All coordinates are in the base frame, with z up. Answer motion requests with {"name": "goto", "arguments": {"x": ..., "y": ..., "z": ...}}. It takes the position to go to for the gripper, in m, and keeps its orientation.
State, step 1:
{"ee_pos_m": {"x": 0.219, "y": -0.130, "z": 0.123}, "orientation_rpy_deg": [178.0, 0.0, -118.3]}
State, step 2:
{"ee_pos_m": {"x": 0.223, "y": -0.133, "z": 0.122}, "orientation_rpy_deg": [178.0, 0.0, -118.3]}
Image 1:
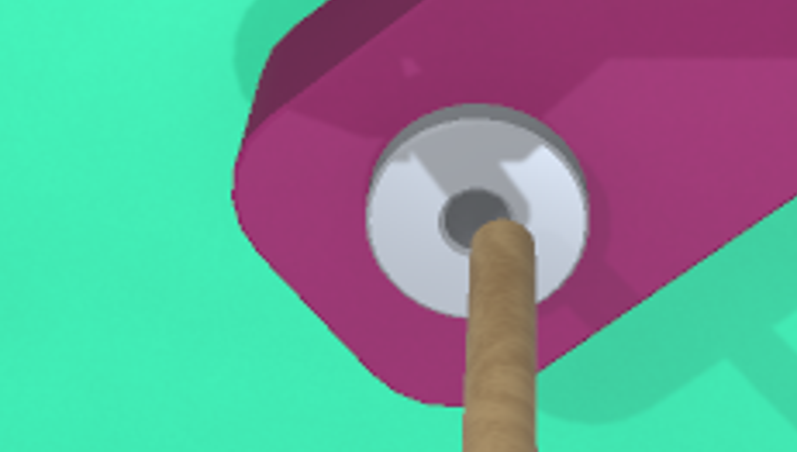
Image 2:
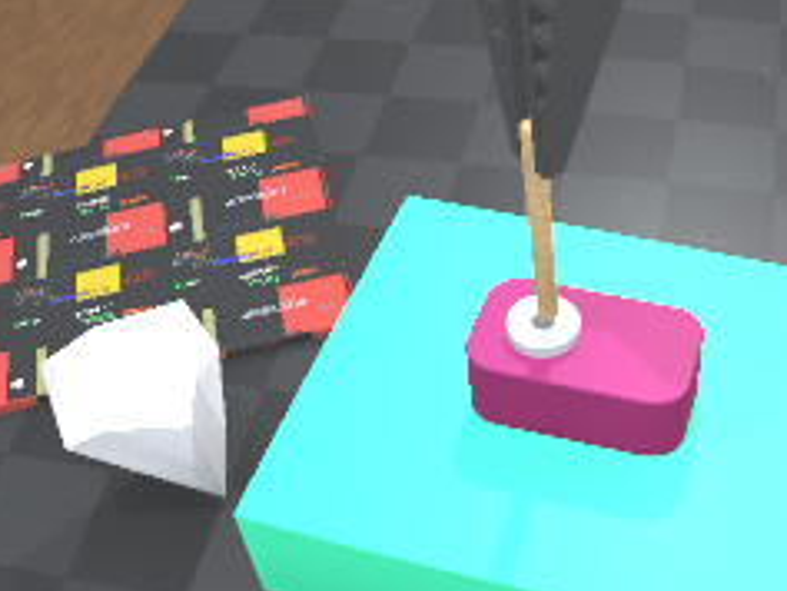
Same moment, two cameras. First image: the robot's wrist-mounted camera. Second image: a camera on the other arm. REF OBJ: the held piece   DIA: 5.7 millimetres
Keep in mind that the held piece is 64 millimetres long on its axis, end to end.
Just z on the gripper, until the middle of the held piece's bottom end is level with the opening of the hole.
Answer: {"name": "goto", "arguments": {"x": 0.223, "y": -0.133, "z": 0.118}}
